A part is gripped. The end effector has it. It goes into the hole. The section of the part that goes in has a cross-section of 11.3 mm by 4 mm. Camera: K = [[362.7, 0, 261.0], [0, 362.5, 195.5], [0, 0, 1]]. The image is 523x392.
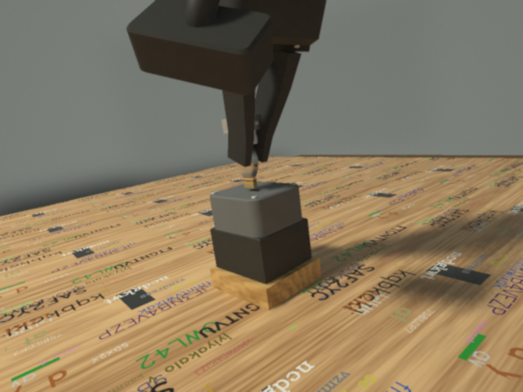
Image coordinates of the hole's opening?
x=255, y=190
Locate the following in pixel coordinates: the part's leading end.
x=251, y=187
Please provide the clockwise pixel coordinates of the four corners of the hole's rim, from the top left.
x=248, y=190, x=252, y=189, x=261, y=190, x=258, y=191
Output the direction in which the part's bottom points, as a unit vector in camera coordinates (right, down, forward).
[0.13, 0.97, 0.22]
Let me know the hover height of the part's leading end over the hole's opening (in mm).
2.2 mm
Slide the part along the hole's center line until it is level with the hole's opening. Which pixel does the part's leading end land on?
x=251, y=190
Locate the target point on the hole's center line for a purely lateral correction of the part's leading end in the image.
x=254, y=187
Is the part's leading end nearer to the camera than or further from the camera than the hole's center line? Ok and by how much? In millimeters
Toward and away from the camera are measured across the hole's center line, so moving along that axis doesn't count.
Unclear from this view: probably between 11.0 mm nearer and 6.0 mm further. I'd look again from closer, or from another side.
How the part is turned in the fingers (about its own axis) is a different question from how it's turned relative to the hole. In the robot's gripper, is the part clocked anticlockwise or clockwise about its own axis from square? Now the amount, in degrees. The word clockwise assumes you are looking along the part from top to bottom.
Unclear from this view: somewhere between 26 deg clockwise and 8 deg anticlockwise. A closer look or another angle would help.
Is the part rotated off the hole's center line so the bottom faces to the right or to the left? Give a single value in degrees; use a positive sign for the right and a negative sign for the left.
0
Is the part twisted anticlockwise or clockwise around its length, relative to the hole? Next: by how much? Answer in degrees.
Hard to tell from this view: probably between 5 deg clockwise and 29 deg anticlockwise. A closer look or another angle would help.
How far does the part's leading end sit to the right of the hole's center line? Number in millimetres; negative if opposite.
-2.9
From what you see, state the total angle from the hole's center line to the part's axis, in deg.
0 deg
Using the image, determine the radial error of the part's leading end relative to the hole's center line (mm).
3.8 mm
